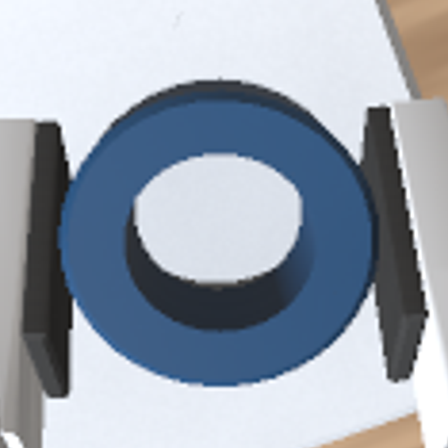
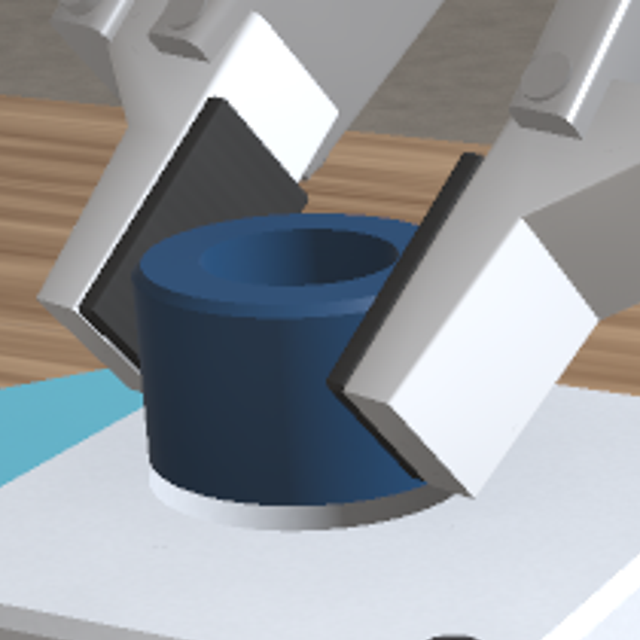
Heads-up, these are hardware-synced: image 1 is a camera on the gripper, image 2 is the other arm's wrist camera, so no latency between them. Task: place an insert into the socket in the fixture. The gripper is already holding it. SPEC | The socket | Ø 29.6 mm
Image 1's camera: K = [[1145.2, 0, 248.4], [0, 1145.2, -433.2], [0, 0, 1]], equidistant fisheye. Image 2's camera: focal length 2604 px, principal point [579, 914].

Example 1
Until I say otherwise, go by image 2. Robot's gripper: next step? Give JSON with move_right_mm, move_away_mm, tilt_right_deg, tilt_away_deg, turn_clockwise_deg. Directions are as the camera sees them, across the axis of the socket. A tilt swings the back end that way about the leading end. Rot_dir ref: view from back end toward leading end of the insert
{"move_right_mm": -0.1, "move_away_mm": 0.0, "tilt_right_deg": 0, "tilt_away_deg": 0, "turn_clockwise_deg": 0}
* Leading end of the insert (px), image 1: [218, 212]
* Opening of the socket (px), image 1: [218, 207]
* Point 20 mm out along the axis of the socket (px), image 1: [220, 244]
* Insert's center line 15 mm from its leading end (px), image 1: [219, 239]
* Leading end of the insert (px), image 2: [311, 446]
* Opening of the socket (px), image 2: [312, 469]
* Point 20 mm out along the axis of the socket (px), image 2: [298, 252]
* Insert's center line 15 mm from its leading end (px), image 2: [301, 283]
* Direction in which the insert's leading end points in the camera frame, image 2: [0.01, 0.86, 0.51]
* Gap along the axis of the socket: 2.2 mm
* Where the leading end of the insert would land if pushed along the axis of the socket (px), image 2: [313, 469]
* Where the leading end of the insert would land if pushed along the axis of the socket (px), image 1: [218, 208]
